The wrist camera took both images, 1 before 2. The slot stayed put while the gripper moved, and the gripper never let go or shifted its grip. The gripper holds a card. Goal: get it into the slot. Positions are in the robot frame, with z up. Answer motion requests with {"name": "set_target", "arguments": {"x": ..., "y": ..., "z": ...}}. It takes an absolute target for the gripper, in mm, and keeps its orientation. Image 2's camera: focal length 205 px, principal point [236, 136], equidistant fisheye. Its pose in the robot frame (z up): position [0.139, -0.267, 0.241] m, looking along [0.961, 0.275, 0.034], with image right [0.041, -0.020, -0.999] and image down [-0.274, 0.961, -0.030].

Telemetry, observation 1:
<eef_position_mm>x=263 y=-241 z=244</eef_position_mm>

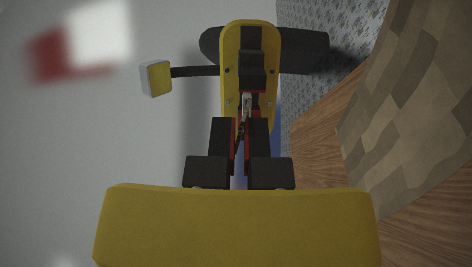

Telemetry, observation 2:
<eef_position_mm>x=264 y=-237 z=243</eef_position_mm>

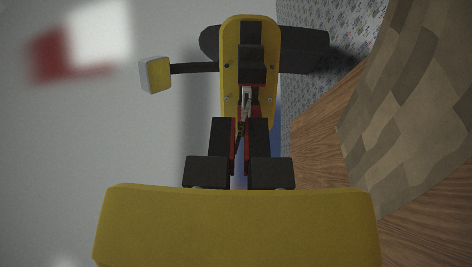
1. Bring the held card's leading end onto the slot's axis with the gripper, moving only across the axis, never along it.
{"name": "set_target", "arguments": {"x": 263, "y": -239, "z": 243}}
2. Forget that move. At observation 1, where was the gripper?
x=263 y=-241 z=244
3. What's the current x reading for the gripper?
264
